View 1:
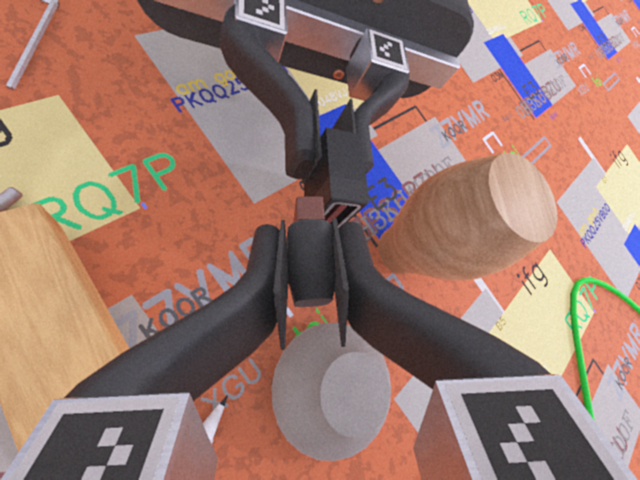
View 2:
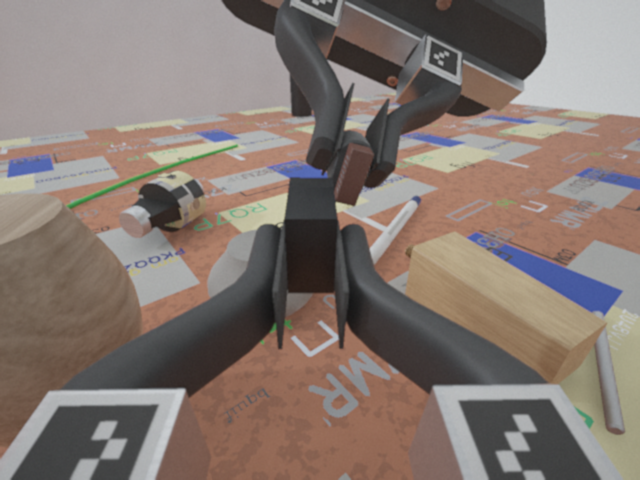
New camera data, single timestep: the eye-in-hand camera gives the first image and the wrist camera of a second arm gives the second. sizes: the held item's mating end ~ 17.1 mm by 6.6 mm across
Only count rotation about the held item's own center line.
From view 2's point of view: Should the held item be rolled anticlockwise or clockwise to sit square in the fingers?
clockwise
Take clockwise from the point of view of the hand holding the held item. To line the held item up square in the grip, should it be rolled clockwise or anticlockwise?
anticlockwise
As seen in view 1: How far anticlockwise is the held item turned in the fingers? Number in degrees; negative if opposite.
-6
